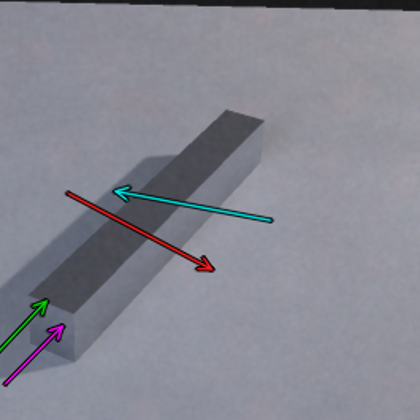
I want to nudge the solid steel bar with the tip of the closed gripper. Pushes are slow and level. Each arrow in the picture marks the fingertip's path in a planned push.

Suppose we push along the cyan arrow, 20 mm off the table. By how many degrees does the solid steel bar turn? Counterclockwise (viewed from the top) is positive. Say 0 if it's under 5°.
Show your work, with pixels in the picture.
The push goes from (270, 220) to (115, 191).
In the picture, it goes mostly left.
The center of mass is at (160, 219). Projected to the push's height, it's at (160, 211).
The push's line passes above the center of mass.
Pushing left, above the center of mass, turns it counterclockwise.
Answer: 19
